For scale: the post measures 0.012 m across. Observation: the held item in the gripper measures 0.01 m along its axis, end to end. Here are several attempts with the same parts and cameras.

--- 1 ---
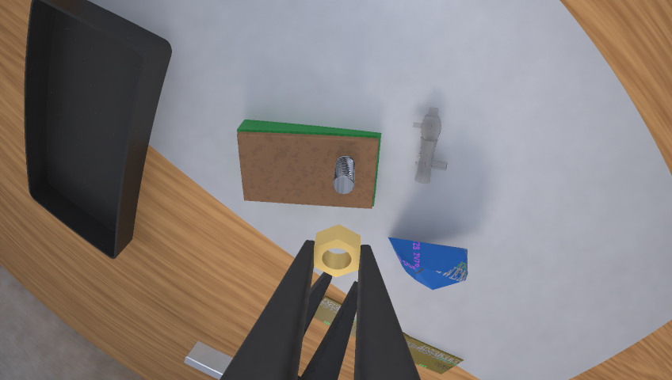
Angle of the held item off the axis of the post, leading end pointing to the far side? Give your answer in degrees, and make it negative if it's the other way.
0.0
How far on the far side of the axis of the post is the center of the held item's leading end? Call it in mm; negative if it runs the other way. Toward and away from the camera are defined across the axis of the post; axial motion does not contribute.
0.0
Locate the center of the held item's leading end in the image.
(338, 243)

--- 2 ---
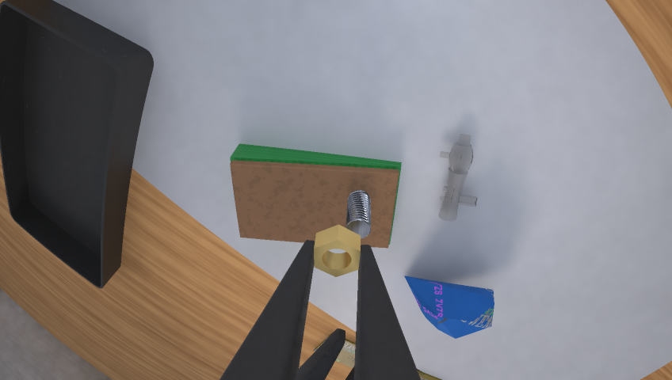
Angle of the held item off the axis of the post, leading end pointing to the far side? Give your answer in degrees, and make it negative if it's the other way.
-1.7
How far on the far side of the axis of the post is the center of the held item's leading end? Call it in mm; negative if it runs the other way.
0.9
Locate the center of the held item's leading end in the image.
(337, 243)

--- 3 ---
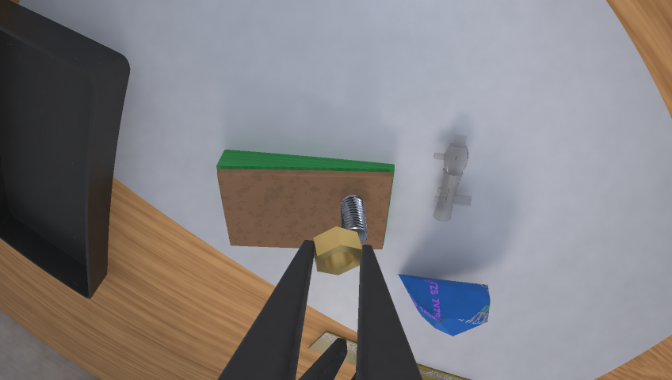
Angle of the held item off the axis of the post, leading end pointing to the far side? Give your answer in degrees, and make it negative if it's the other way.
-9.0
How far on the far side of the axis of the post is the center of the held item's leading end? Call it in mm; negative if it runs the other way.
-1.2
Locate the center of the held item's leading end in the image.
(334, 242)

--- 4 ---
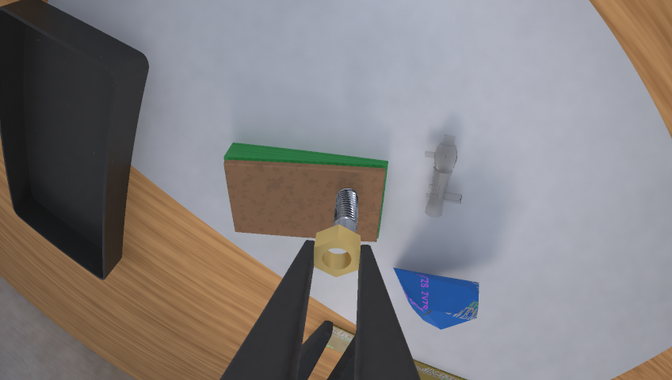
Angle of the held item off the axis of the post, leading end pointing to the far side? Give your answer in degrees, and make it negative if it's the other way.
2.6
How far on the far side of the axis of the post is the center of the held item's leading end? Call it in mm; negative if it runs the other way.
-4.3
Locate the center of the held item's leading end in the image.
(338, 243)

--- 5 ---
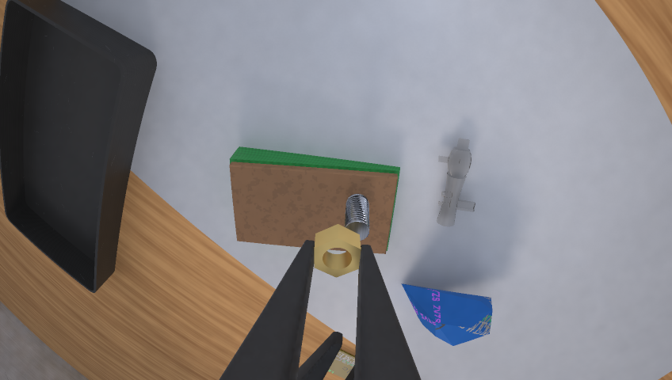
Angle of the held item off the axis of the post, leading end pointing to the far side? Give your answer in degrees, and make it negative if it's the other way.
-1.8
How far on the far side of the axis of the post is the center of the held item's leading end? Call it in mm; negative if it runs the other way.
1.3
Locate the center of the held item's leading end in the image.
(337, 243)

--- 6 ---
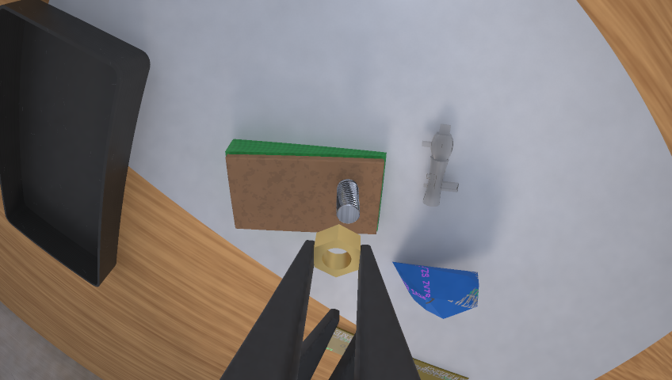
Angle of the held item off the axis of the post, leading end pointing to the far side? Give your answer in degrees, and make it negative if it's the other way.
-0.2
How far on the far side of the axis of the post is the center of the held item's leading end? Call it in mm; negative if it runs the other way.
-0.8
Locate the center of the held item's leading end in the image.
(338, 243)
